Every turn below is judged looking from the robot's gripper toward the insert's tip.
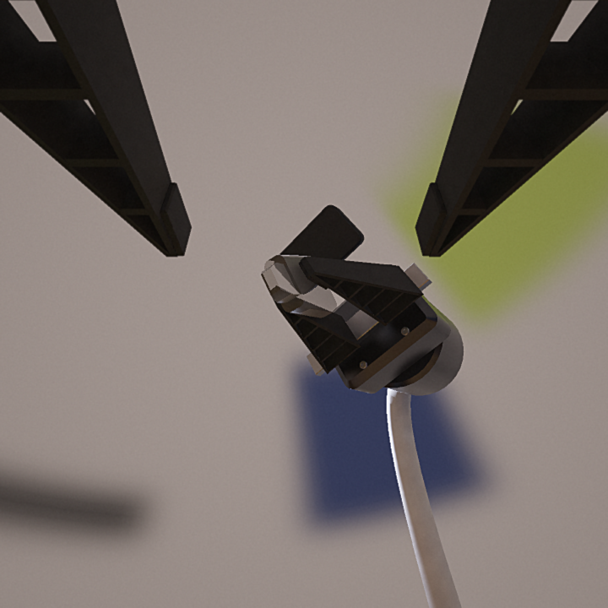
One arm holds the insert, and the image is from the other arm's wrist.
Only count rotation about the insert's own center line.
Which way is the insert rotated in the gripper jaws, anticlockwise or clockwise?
Anticlockwise

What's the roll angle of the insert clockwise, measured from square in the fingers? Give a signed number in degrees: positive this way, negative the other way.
-13

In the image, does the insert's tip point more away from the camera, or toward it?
Toward
